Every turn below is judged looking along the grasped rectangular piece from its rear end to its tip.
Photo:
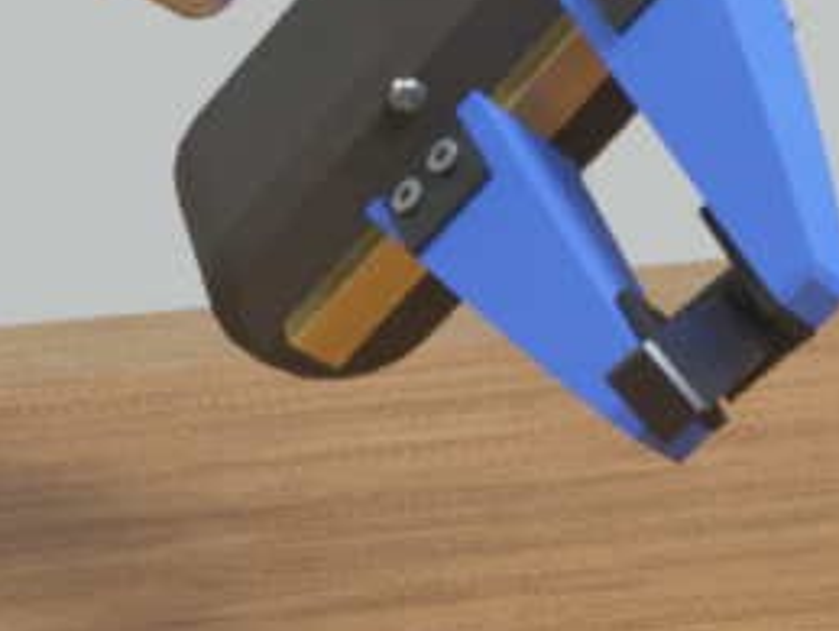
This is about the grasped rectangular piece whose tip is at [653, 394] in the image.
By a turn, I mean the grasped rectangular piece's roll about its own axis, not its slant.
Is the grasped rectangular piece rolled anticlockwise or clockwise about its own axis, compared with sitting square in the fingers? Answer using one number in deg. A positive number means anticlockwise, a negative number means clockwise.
+5
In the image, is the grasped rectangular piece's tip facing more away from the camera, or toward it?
toward
